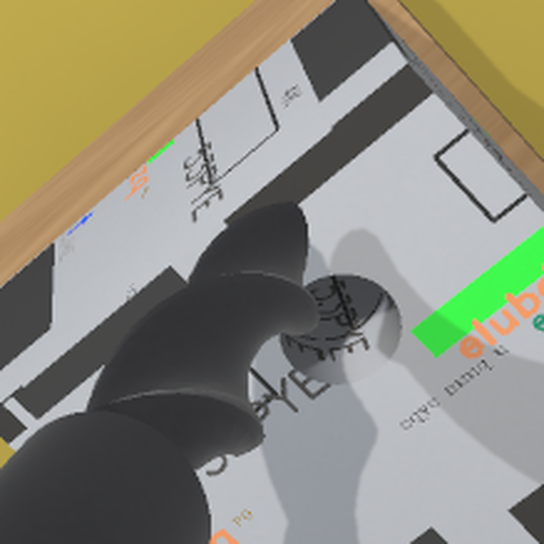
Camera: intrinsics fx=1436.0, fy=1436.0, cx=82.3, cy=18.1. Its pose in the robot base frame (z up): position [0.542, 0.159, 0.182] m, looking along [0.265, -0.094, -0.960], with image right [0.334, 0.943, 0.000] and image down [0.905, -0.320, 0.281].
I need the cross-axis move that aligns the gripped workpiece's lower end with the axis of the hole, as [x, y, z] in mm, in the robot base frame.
[14.7, 3.5, 0.0]
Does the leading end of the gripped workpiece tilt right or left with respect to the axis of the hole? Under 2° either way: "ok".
right
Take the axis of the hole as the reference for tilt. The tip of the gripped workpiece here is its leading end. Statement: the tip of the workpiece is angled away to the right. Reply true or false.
true
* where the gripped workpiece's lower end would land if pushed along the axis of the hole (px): (267, 220)
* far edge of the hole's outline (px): (357, 381)
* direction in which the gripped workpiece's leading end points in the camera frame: [0.28, -0.06, 0.96]
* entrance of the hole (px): (340, 330)
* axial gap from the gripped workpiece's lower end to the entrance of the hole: 9 mm
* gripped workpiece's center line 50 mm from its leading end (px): (160, 434)
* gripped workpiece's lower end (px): (279, 259)
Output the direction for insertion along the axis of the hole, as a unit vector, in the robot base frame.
[0.00, 0.00, -1.00]
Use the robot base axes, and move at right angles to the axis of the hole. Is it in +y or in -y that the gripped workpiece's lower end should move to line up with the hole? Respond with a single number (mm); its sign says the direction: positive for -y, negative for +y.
-4
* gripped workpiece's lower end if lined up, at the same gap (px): (356, 375)
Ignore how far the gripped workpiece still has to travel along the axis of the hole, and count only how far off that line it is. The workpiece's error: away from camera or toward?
Toward the camera.
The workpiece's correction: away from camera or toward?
Away from the camera.
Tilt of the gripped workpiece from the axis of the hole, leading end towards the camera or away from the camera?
away
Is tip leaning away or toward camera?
away
